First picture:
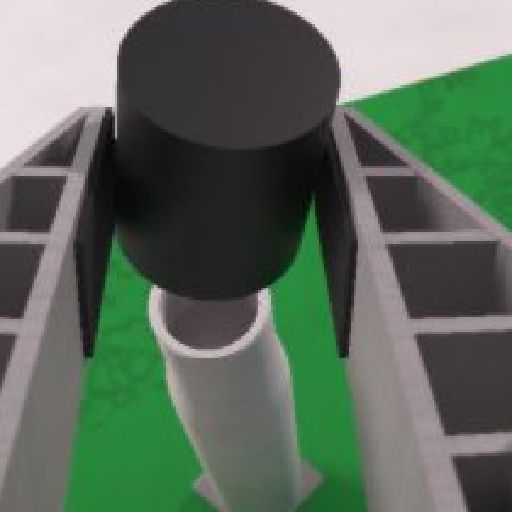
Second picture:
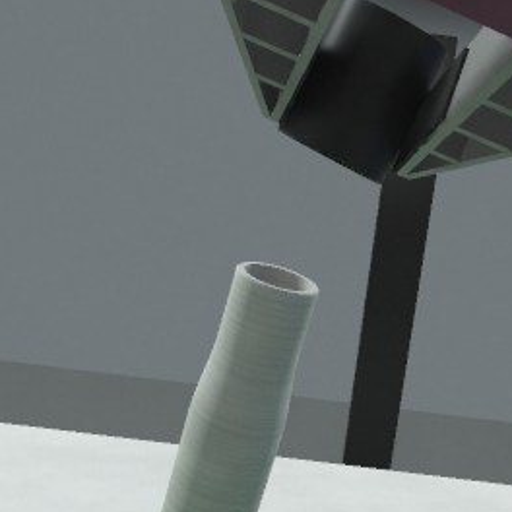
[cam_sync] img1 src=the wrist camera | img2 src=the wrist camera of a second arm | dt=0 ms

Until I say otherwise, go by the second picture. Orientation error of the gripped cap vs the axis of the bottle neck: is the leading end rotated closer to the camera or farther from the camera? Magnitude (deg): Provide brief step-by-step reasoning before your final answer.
If it were straight, the gripped cap would be seen about 82° from end-on
It's seen about 91° from end-on
Its tail end leans 91 - 82 = 9° farther from the camera, so its leading end points closer to the camera
Final answer: 9 deg closer
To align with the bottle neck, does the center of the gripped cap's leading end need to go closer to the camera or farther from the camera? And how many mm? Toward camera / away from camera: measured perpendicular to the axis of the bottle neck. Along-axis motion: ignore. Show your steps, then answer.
The second picture: leading end at (329, 157), bottle neck at (278, 277)
The first picture: leading end at (208, 223), bottle neck at (208, 303)
Let g be the gap along the axis, d the offset away from the second picture's camera, and s the offset to the right in the second picture
s ≈ 3.2 mm
In the second picture it looks 27.9 mm out along the axis: 0.97 g + 0.26 d = 27.9
In the first picture it looks 10.6 mm out along the axis: 0.42 g + 0.86 d - 0.29 s = 10.6
Solving: g = 29.0 mm, d = -0.7 mm
Final answer: 0.7 mm farther
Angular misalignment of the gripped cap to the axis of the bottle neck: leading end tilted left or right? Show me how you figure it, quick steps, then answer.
Leading end at (329, 157)
20 mm back along its center line: (372, 69)
If it were straight, that would be at (357, 63)
The difference has a component of 16.6 px right
At about 4.7 px/mm, that's 16.6 / 4.7 = 3.5 mm
Its tail end leans asin(3.5 / 20) = 10° that way, so its leading end points left
Final answer: left
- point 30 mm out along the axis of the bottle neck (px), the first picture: (184, 214)
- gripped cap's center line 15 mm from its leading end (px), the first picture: (218, 150)
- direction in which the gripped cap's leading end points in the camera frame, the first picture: [-0.09, 0.71, 0.70]
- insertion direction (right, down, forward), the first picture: [0.10, 0.59, 0.80]
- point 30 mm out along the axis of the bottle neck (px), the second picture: (316, 148)
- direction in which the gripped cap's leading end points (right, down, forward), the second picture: [-0.45, 0.85, 0.28]
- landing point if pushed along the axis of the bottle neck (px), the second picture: (291, 282)
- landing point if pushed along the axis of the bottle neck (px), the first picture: (228, 308)
